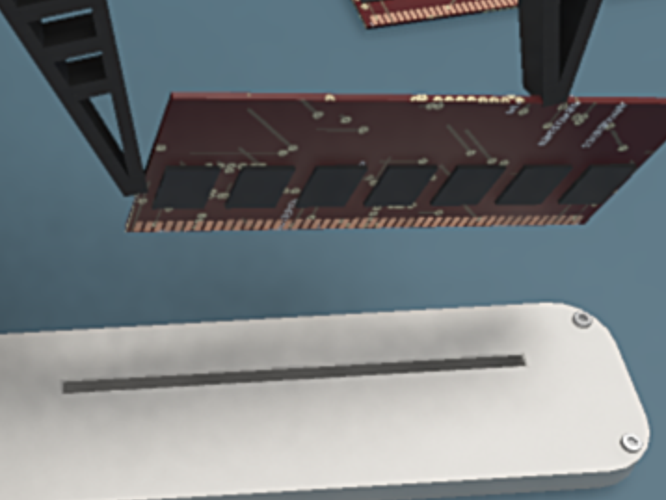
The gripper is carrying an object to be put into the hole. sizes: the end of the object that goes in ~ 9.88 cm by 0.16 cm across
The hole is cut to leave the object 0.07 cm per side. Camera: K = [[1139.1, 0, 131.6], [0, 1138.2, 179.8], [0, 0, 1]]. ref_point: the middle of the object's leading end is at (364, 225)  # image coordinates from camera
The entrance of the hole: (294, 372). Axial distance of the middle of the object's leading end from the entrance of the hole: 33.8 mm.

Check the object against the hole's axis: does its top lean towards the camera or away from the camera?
Towards
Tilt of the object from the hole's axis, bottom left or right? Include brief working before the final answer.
Bottom at (364, 225)
30 mm back along its center line: (423, 139)
If it were straight, that would be at (387, 119)
The difference has a component of 38.7 px right
At about 5.66 px/mm, that's 38.7 / 5.66 = 6.8 mm
Its top leans asin(6.8 / 30) = 13° that way, so its bottom points left
=> Left
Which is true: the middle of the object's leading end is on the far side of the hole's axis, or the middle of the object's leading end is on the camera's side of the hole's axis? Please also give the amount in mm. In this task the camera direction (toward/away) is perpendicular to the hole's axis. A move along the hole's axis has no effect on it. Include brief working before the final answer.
Bottom at (364, 225), hole at (294, 372)
Gap along the axis ≈ 33.8 mm
Pushed straight in, it lands at (344, 323)
Its miss has a component of 58.9 px away from the camera
Scale that way ≈ 3.76 px/mm
Offset = 58.9 / 3.76 = 15.7 mm
=> Far side, 15.7 mm
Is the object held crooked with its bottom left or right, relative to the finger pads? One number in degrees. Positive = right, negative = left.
-18
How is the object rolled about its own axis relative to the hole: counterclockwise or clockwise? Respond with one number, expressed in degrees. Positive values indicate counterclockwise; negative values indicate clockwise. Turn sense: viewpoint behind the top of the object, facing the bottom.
5
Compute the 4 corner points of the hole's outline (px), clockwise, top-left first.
(68, 380), (516, 353), (520, 365), (69, 392)
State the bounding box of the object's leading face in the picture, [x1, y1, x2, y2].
[137, 218, 573, 232]
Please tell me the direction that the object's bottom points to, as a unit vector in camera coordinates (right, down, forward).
[-0.18, 0.55, 0.82]
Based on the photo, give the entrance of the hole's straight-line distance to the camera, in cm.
25.2 cm
